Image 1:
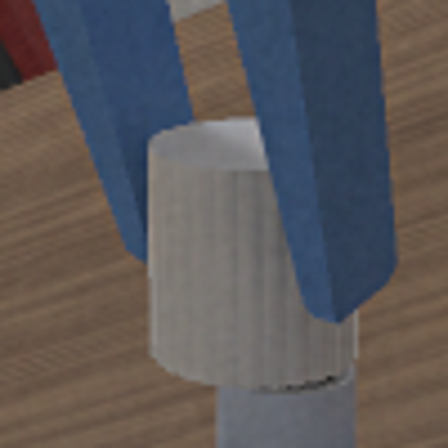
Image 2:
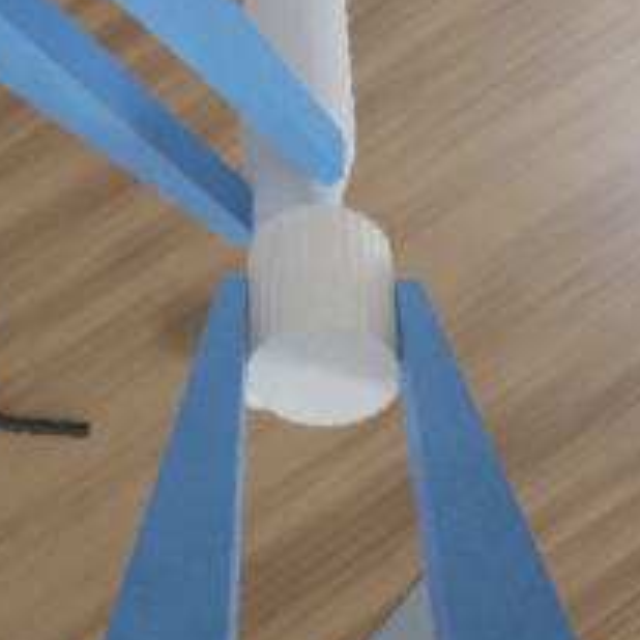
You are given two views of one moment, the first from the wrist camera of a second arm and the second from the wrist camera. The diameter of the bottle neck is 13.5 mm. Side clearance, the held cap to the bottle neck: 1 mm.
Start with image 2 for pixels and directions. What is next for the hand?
Move the held cap 3.0 mm left and 1.3 mm farther from the camera. Then slide it straight on.

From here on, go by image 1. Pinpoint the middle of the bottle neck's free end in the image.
x=286, y=365

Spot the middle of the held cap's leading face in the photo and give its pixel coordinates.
x=253, y=349

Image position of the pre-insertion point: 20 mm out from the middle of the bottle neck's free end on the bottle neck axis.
x=285, y=164

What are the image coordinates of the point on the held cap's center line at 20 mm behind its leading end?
x=252, y=149

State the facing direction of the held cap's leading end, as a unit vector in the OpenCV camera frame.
[0.01, 0.99, 0.12]

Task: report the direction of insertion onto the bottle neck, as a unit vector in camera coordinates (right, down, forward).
[0.01, 0.99, 0.12]

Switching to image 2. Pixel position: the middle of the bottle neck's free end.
x=298, y=255

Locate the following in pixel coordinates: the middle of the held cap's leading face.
x=319, y=255

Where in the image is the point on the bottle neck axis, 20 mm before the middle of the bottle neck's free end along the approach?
x=300, y=371

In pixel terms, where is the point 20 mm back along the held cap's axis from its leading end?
x=323, y=372

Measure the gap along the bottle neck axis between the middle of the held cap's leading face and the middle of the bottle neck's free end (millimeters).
1.2 mm

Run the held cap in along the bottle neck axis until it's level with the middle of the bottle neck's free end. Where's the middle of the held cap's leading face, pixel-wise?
x=319, y=249

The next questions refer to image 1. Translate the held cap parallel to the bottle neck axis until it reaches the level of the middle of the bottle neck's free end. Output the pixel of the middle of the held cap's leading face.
x=254, y=361

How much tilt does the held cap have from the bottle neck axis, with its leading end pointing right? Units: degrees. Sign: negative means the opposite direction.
0

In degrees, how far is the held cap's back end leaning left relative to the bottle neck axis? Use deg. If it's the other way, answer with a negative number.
0

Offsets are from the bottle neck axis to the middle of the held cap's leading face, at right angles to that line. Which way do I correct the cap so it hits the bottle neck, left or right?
right

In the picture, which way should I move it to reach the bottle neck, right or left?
right
